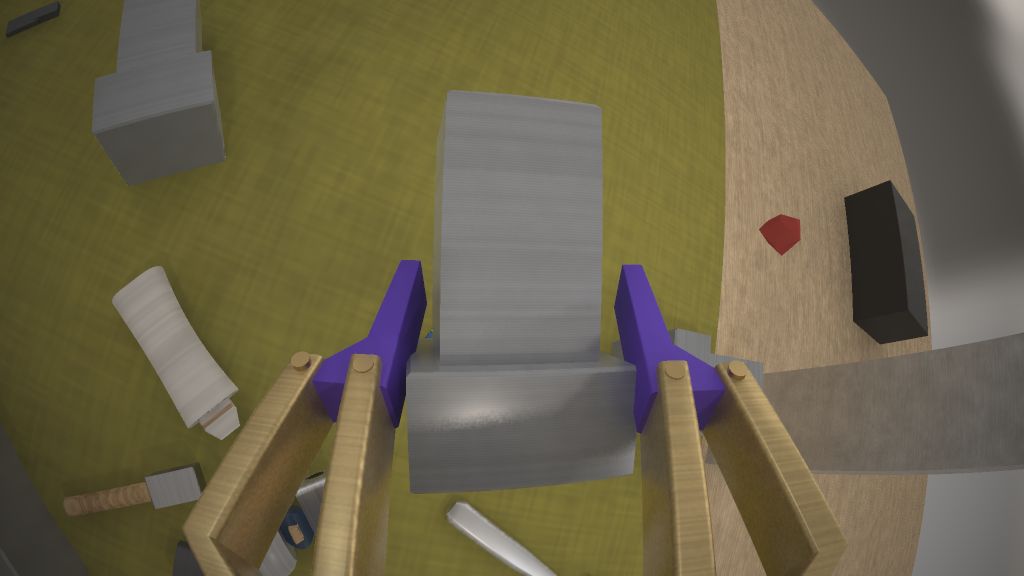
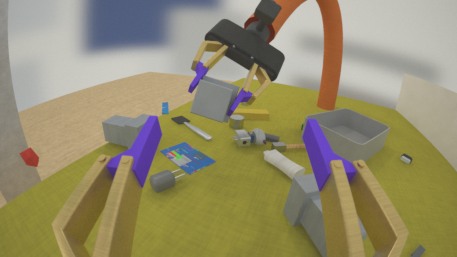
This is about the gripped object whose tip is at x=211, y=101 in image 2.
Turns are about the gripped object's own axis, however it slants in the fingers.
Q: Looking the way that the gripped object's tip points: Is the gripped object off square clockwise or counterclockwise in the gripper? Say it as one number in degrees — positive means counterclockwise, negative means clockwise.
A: -13

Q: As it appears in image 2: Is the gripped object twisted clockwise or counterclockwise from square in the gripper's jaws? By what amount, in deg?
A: 13 degrees counterclockwise

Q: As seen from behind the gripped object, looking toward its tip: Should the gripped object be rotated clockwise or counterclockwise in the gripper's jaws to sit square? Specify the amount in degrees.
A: 13 degrees counterclockwise

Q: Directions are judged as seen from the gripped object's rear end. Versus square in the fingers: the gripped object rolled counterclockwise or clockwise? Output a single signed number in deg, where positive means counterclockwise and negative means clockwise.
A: -13
